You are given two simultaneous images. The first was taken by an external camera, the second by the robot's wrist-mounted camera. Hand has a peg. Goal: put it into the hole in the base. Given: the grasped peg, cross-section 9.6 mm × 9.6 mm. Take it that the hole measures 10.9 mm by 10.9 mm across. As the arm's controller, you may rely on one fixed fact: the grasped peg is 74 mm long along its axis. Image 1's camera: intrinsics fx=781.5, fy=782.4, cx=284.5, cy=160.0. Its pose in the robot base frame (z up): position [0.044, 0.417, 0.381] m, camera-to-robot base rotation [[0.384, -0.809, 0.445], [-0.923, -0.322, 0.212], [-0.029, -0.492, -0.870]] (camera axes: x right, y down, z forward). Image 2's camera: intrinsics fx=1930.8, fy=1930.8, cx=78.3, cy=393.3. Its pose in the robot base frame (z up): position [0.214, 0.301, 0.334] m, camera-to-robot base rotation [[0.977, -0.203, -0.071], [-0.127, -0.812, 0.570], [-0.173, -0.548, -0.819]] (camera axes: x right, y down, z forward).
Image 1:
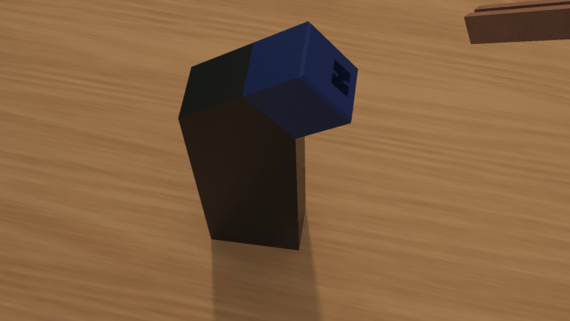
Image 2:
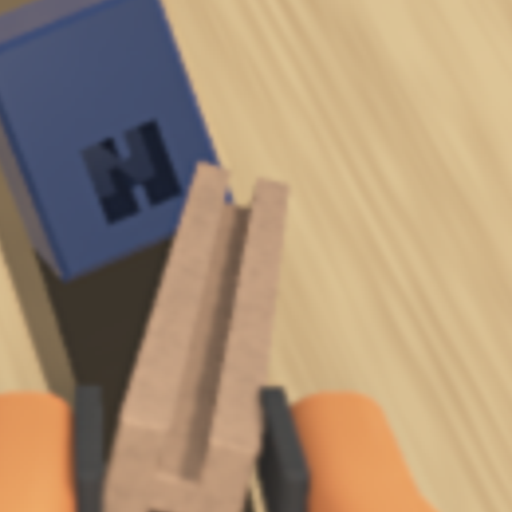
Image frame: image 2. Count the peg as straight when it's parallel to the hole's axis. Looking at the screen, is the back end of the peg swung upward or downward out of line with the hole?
downward
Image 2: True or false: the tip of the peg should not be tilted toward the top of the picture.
True
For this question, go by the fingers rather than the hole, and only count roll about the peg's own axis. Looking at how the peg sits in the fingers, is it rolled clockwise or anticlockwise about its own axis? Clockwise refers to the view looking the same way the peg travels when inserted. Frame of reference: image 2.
Clockwise
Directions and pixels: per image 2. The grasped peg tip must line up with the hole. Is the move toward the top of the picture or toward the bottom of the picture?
Down
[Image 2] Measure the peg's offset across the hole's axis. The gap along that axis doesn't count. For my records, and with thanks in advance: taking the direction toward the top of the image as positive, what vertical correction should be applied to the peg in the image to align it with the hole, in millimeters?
-4 mm
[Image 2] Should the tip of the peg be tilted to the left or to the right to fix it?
The tip should be tilted to the left.
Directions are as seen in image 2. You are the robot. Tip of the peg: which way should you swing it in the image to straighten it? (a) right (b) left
b
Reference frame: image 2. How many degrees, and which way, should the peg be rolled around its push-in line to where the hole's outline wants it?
33.3° counterclockwise.
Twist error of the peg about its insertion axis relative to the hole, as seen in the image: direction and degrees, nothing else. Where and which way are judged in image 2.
clockwise 33.3°
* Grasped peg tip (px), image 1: [474, 24]
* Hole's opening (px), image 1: [341, 78]
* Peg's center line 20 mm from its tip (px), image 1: [528, 21]
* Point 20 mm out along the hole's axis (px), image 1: [386, 63]
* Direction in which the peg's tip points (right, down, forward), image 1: [-0.66, -0.07, 0.74]
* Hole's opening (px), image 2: [131, 172]
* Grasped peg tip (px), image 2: [233, 216]
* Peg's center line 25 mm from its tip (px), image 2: [218, 287]
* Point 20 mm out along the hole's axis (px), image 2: [166, 197]
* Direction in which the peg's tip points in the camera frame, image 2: [0.13, -0.35, 0.93]
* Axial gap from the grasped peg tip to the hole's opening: 57 mm
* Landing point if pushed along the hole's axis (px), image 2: [119, 140]
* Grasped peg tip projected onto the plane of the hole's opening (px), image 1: [334, 71]
